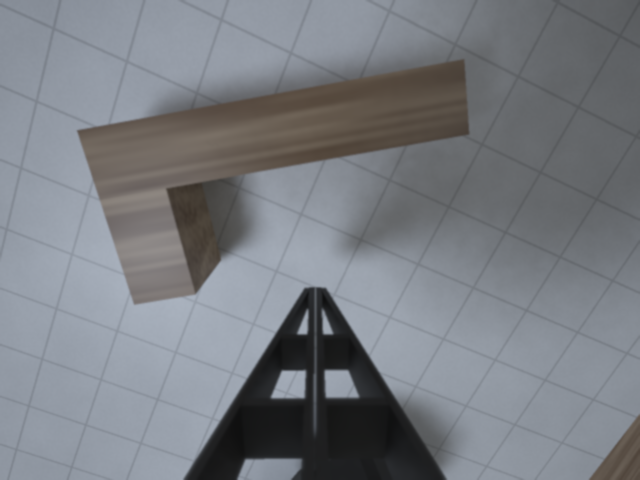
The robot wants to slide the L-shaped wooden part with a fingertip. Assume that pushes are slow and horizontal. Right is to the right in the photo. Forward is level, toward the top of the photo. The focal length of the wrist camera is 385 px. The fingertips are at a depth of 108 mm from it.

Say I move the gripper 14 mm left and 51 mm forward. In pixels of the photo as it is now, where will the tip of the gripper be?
(255, 101)

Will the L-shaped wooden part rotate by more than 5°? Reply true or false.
true
